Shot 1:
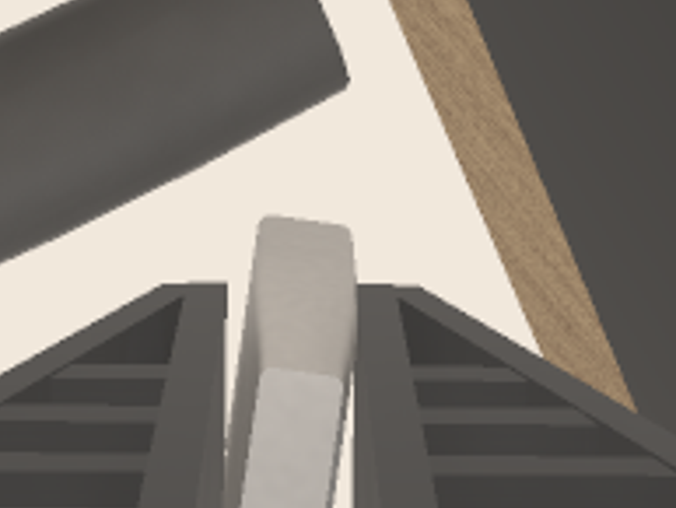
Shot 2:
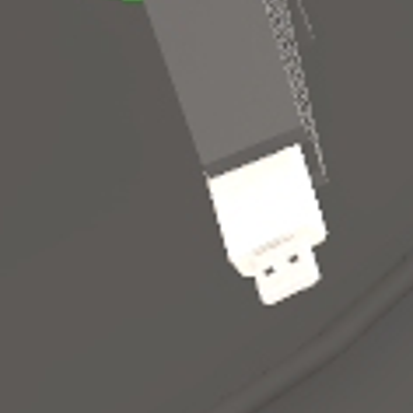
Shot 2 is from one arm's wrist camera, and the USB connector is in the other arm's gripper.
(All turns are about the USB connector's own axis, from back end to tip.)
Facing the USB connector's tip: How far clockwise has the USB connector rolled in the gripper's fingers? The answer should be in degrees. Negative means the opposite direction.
-7.7
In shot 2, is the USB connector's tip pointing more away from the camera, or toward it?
Toward
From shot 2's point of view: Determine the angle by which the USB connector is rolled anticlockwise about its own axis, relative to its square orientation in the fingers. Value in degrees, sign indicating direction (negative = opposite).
7.7
